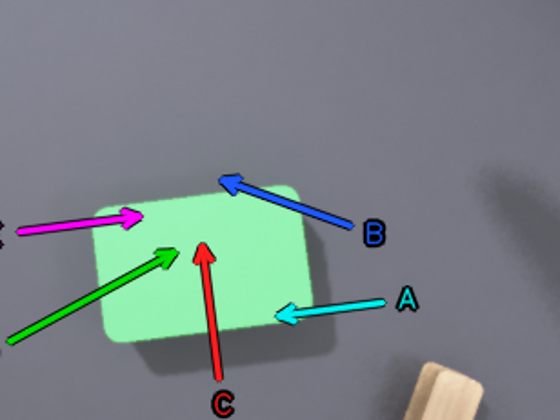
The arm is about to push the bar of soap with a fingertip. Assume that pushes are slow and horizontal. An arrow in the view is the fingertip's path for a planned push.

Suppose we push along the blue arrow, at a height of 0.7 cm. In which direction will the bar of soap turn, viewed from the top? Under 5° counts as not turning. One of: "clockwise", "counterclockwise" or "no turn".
counterclockwise
